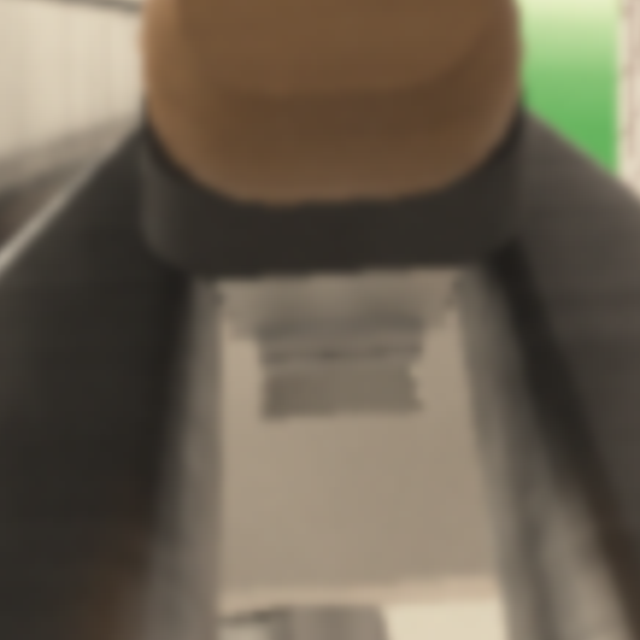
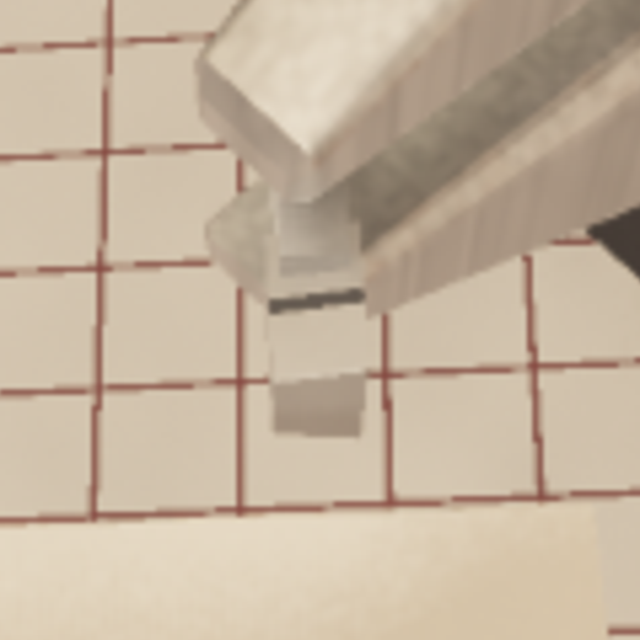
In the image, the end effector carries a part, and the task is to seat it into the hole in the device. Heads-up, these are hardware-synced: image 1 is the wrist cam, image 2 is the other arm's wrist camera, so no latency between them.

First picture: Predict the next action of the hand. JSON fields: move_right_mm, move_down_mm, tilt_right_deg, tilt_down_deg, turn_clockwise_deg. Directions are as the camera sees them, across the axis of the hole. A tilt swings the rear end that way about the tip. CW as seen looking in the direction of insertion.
{"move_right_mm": 0.0, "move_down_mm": 0.0, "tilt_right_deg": 0, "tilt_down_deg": 0, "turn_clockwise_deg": 0}
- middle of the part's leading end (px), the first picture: (338, 323)
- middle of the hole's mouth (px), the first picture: (338, 361)
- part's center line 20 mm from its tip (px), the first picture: (336, 229)
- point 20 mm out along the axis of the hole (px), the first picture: (337, 284)
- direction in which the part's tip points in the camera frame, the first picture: [-0.01, 0.26, 0.97]
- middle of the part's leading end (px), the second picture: (318, 407)
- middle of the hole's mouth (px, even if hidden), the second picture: (328, 578)
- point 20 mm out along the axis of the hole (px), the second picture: (311, 270)
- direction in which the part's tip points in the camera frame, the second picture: [0.04, 0.95, -0.29]
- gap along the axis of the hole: 10.8 mm
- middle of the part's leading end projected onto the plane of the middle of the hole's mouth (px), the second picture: (328, 578)
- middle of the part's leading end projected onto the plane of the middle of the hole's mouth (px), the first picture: (338, 361)

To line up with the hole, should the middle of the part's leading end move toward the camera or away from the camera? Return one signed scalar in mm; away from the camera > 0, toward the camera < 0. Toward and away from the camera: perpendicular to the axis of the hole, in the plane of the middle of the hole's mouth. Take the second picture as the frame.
0.0
